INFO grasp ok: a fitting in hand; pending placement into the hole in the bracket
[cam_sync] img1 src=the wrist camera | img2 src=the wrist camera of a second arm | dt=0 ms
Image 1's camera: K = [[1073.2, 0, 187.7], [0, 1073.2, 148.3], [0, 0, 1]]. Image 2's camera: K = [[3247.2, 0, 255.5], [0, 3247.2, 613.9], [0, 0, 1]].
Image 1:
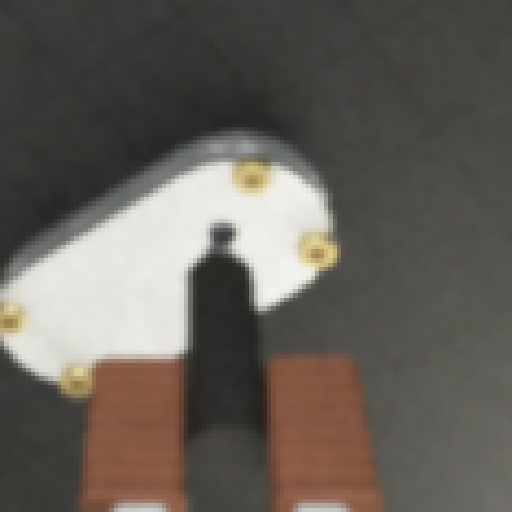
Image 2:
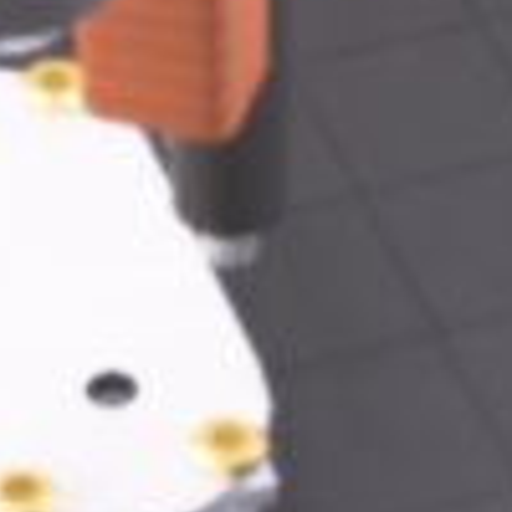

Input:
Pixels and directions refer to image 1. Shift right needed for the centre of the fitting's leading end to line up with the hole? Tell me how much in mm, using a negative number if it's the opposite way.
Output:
0.6
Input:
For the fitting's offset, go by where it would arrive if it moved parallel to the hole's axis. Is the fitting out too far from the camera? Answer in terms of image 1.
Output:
No
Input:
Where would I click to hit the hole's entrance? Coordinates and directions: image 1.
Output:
[222, 233]
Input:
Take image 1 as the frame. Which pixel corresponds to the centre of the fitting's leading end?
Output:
[218, 255]
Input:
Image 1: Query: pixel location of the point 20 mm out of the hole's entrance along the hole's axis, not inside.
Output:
[226, 326]
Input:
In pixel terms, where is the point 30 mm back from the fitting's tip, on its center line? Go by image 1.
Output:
[227, 432]
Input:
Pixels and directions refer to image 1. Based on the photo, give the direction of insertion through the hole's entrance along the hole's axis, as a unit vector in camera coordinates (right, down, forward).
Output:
[0.00, -0.56, 0.83]
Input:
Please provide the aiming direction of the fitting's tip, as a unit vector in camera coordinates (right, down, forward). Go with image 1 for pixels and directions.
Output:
[-0.01, -0.56, 0.83]
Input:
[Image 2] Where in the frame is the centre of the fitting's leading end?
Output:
[229, 247]
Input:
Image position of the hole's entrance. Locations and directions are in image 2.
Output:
[111, 389]
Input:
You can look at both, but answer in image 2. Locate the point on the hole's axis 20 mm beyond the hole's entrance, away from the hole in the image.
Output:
[102, 201]
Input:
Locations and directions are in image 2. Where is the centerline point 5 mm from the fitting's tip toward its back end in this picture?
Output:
[228, 198]
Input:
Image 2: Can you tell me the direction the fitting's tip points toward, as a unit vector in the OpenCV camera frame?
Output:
[0.00, 0.66, 0.75]
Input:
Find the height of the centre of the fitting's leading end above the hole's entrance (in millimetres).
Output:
16.9 mm
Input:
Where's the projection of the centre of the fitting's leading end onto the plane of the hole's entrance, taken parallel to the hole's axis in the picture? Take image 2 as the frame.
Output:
[230, 405]
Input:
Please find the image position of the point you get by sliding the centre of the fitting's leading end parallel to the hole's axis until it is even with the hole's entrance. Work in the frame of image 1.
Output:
[216, 180]
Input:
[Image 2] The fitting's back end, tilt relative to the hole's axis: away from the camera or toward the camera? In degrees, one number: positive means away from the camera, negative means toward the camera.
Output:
0
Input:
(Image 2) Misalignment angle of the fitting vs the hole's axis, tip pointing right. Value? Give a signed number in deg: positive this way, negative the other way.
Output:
0
